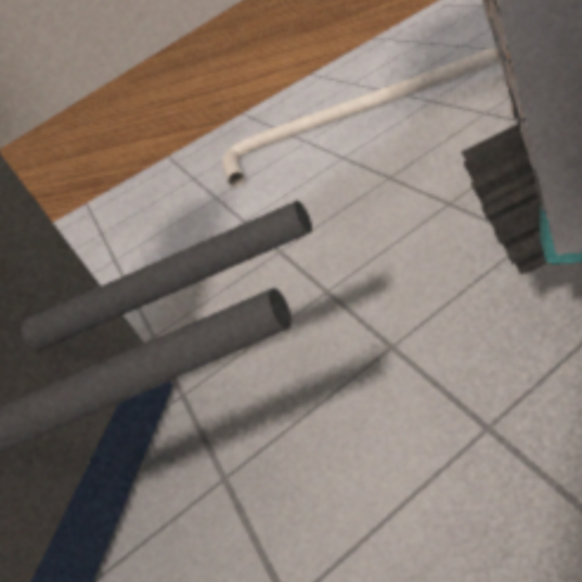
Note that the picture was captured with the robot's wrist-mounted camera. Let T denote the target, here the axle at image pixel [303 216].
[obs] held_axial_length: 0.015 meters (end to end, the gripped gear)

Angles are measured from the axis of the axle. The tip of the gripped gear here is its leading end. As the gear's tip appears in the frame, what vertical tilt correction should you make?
Tip tilted up
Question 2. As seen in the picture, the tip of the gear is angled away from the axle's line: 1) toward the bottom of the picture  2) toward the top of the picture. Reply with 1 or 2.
1
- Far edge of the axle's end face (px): (309, 215)
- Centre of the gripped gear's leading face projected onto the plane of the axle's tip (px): (339, 279)
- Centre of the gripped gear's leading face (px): (493, 212)
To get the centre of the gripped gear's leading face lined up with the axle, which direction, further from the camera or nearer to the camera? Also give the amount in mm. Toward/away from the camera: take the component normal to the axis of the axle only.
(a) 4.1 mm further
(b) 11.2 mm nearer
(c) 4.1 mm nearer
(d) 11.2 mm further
c
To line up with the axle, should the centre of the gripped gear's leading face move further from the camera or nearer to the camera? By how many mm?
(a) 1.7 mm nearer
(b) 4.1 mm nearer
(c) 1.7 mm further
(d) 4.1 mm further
b
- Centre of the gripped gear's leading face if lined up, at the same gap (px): (462, 147)
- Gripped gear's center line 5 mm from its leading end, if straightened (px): (524, 198)
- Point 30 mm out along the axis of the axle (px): (493, 133)
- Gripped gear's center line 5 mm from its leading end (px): (523, 197)
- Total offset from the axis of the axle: 11.3 mm
